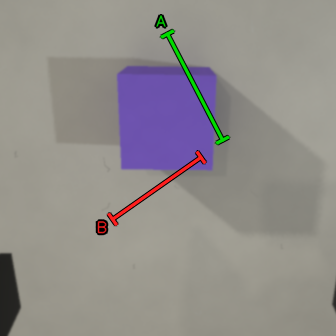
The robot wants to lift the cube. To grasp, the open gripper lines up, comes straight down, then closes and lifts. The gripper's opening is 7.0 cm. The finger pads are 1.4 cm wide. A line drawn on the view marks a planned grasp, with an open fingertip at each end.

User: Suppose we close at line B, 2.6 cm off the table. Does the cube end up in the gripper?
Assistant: No.
